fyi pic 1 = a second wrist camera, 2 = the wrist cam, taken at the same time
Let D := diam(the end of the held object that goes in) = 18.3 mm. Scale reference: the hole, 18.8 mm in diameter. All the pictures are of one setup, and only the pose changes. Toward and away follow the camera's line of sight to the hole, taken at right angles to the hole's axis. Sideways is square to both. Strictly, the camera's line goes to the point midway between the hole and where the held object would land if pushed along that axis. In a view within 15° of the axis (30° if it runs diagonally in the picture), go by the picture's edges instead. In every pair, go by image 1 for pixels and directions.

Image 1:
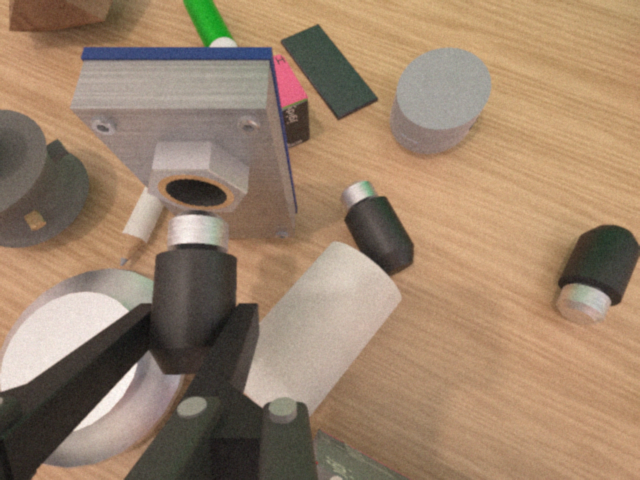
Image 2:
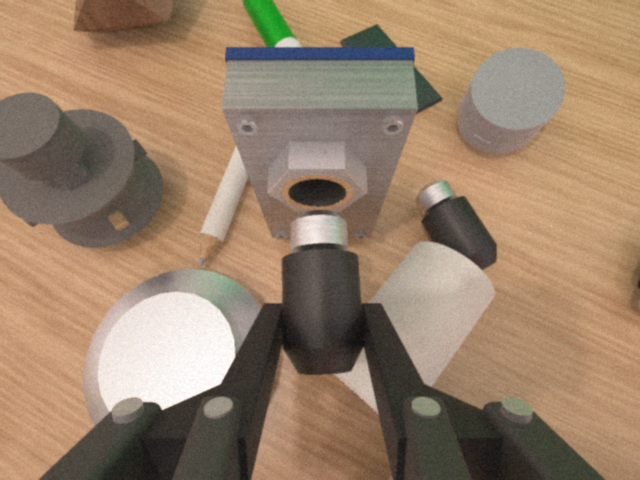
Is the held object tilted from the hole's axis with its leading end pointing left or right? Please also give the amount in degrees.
4 degrees left
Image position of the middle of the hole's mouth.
(197, 193)
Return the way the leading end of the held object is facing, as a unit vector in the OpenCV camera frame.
[-0.04, -0.97, 0.25]
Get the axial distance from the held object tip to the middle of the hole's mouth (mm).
6.2

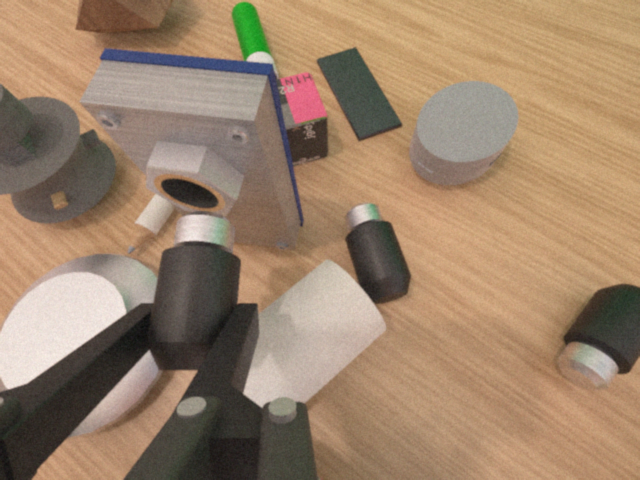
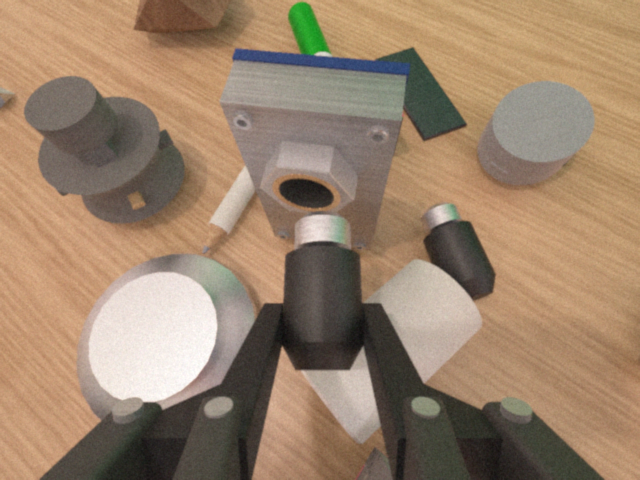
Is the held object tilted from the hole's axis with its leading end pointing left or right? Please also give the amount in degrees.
9 degrees left
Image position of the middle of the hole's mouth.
(190, 194)
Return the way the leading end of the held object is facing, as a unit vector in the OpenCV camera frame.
[0.00, -0.94, 0.34]
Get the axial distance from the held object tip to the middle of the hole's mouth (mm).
6.3

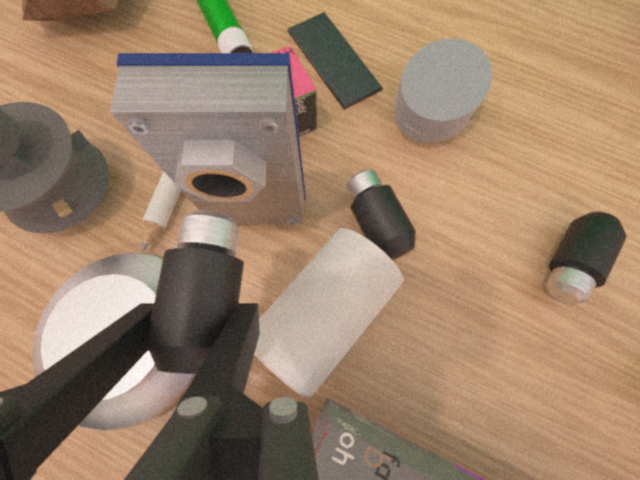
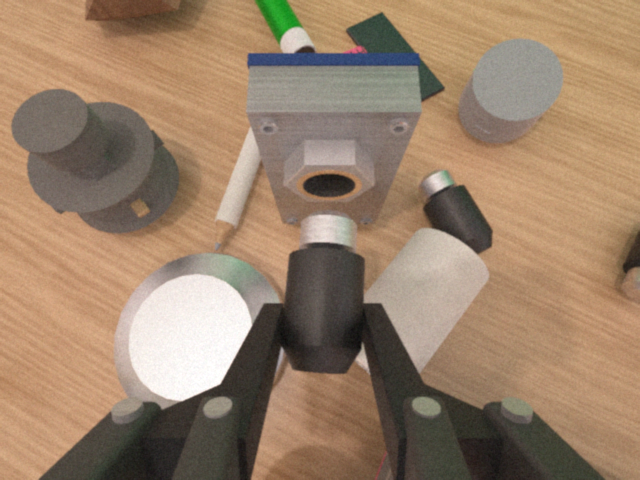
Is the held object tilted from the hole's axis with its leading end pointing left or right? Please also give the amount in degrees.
4 degrees right
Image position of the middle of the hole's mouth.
(219, 186)
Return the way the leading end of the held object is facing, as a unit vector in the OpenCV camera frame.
[0.07, -0.96, 0.28]
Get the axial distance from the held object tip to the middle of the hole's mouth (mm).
13.6
